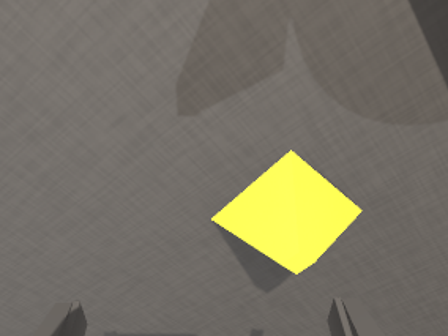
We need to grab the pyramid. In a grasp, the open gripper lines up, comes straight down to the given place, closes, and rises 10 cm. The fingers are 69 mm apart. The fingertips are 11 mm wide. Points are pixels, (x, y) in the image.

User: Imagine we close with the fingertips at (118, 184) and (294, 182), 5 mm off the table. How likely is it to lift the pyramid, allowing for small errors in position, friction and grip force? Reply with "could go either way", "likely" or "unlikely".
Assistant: unlikely
